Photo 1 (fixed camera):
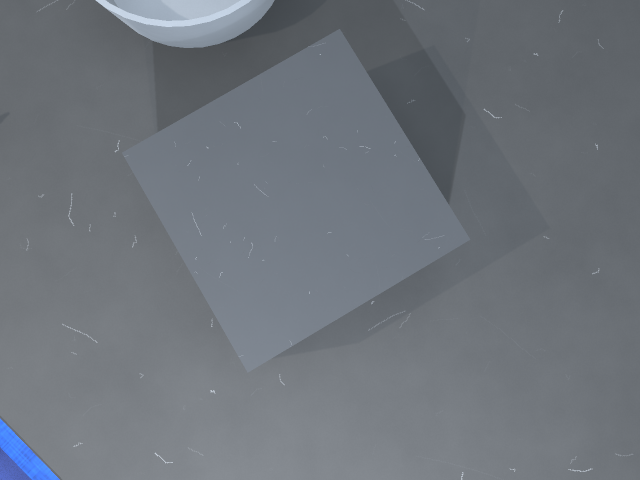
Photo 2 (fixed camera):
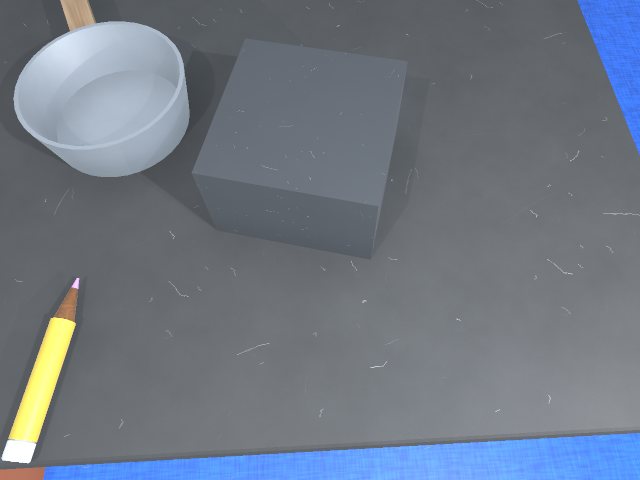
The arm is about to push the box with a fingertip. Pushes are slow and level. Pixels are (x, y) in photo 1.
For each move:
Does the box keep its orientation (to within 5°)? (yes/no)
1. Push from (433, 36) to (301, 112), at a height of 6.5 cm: no
